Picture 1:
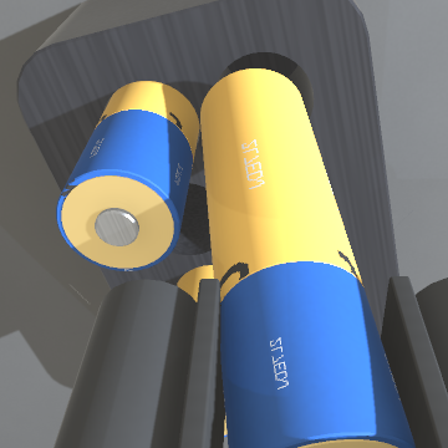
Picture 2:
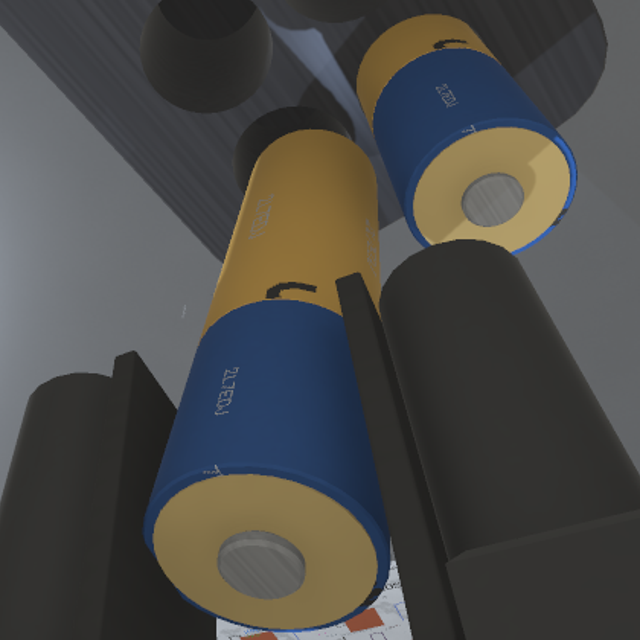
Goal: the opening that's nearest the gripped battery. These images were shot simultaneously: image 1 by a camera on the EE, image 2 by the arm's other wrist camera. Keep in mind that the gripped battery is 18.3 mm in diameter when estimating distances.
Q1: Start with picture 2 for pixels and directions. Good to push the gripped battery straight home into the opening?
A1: No. Tilt the gripped battery's rear end 8° to the right and 7° further from the camera, pivoting on its tip. Move the gripped battery 2.2 mm to the left. Then push it straight in.
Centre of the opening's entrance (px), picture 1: (263, 102)
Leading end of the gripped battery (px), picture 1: (252, 115)
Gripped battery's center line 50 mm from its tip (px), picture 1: (300, 352)
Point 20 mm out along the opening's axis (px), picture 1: (264, 151)
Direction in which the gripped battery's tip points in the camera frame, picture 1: [-0.10, -0.70, 0.71]
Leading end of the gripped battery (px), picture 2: (312, 187)
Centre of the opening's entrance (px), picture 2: (293, 162)
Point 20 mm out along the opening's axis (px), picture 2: (306, 234)
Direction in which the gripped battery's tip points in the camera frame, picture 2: [0.19, -0.50, 0.85]
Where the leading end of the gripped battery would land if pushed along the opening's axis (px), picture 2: (307, 162)
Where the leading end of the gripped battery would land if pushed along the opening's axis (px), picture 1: (252, 98)
